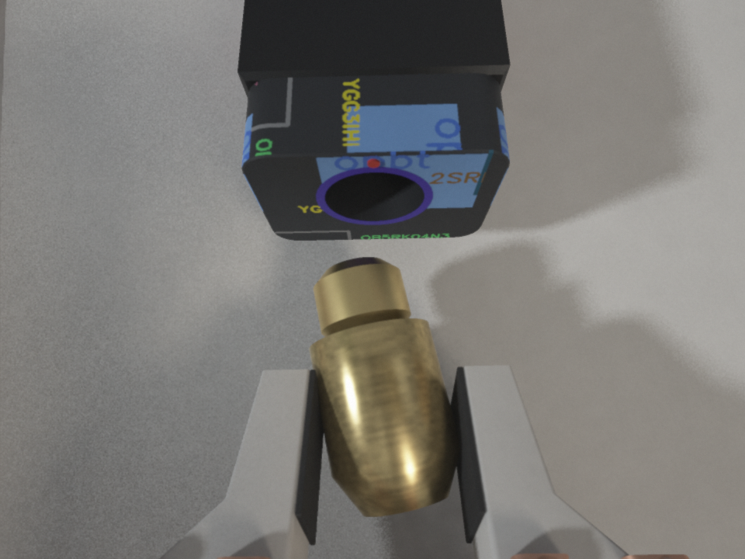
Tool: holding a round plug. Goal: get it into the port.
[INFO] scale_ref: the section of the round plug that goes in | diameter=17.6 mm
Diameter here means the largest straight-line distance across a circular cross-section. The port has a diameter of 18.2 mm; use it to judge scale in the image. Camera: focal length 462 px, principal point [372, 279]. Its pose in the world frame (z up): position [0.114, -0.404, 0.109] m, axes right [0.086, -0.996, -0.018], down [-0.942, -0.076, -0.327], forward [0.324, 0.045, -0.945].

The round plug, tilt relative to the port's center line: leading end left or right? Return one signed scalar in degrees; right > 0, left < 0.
-11

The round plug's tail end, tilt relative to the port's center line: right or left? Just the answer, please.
right

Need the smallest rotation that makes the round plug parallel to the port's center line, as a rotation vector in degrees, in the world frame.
[0, 1, -11]

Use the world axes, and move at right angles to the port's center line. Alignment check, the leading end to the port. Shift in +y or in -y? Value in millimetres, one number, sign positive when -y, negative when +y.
4.3

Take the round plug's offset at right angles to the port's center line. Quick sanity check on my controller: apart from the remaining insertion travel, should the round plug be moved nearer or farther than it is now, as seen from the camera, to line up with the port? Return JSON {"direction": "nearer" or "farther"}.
{"direction": "nearer"}

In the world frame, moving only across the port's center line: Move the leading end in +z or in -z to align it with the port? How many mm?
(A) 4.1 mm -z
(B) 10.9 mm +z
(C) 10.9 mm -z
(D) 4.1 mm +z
B

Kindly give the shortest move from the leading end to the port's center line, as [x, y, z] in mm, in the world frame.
[0.4, -4.3, 10.9]

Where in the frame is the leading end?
[354, 269]

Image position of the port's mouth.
[374, 199]

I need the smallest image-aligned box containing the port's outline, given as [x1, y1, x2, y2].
[324, 172, 424, 221]

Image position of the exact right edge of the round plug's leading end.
[384, 263]

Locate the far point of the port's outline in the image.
[373, 221]

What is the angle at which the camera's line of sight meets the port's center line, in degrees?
61 degrees

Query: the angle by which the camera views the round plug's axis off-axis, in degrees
70 degrees

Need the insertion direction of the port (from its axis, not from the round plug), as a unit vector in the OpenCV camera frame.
[-0.02, -0.94, 0.33]

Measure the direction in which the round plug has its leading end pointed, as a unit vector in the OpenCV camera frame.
[-0.21, -0.93, 0.31]

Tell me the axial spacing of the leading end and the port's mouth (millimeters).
9.7 mm

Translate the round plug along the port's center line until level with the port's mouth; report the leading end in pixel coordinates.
[354, 225]

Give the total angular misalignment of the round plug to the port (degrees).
11 degrees
